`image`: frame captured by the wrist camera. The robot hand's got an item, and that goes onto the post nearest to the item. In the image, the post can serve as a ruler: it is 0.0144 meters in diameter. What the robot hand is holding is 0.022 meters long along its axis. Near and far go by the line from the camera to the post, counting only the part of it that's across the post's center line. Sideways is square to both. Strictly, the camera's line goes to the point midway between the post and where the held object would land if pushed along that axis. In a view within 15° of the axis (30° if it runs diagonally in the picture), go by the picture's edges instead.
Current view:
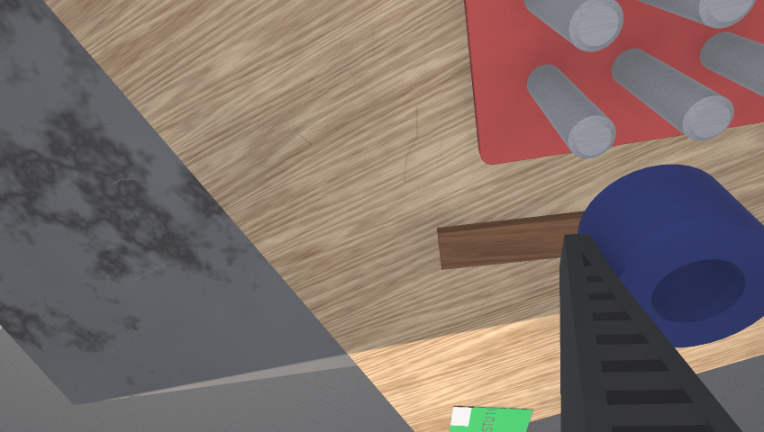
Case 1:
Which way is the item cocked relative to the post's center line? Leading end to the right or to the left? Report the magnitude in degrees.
2° right
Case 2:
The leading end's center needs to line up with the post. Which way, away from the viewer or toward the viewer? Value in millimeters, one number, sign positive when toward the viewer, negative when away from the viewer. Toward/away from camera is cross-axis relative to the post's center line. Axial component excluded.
-3.2
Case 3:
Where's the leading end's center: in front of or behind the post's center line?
in front
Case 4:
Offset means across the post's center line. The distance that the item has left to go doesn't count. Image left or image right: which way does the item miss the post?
Image left
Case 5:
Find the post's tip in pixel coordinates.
(594, 140)
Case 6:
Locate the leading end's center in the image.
(649, 224)
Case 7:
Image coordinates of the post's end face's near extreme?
(584, 128)
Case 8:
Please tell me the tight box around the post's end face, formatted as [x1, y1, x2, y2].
[576, 124, 611, 155]
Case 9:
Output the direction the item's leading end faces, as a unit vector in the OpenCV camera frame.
[0.04, -0.57, 0.82]
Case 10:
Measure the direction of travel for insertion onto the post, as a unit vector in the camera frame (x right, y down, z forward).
[0.04, -0.53, 0.85]
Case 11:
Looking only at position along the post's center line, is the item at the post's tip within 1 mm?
no
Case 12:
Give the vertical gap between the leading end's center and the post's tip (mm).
48.4
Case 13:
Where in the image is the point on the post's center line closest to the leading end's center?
(667, 226)
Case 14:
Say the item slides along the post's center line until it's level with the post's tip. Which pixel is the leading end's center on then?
(580, 138)
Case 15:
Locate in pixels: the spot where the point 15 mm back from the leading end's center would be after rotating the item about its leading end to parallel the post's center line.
(682, 266)
